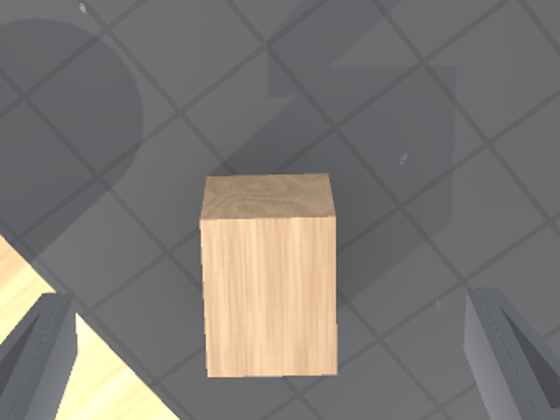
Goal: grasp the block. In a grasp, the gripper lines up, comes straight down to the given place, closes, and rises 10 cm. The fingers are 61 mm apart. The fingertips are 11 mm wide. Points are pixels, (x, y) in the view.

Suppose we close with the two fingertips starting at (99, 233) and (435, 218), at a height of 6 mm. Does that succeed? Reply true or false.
true
